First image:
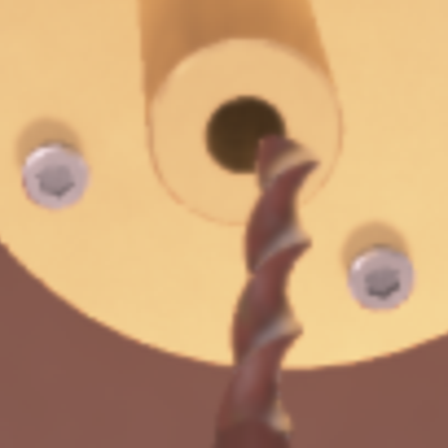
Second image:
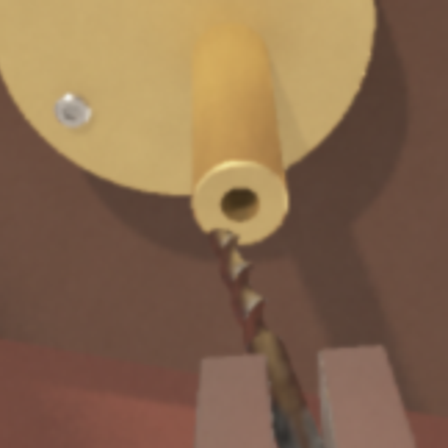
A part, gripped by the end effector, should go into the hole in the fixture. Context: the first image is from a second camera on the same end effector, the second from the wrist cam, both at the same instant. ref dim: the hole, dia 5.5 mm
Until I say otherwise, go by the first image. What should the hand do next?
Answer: Tilt the part's back end 9° to the right and 7° nearer to the camera, pivoting on its leading end. Move the part 3 mm to the left. Then push it straight in.
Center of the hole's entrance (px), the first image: [245, 135]
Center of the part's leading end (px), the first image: [289, 152]
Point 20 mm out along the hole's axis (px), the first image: [264, 239]
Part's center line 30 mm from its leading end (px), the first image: [258, 403]
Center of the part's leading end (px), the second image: [224, 235]
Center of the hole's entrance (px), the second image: [240, 204]
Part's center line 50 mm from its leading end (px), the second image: [290, 419]
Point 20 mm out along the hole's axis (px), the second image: [245, 284]
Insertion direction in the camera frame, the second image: [-0.09, -0.50, 0.86]
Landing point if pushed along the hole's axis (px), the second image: [223, 211]
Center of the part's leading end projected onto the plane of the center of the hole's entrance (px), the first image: [282, 122]
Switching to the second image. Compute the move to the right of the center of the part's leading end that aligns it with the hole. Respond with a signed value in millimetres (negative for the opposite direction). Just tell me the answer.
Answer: 2
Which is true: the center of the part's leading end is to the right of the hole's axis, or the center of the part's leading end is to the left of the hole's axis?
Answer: Left
